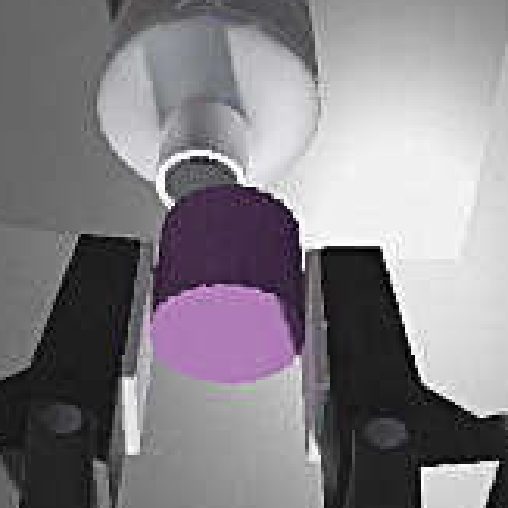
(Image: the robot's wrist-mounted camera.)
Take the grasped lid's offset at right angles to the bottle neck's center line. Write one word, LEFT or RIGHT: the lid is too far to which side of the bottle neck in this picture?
RIGHT
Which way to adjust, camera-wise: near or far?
Far.
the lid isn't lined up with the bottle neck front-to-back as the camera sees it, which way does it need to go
back, away from the camera
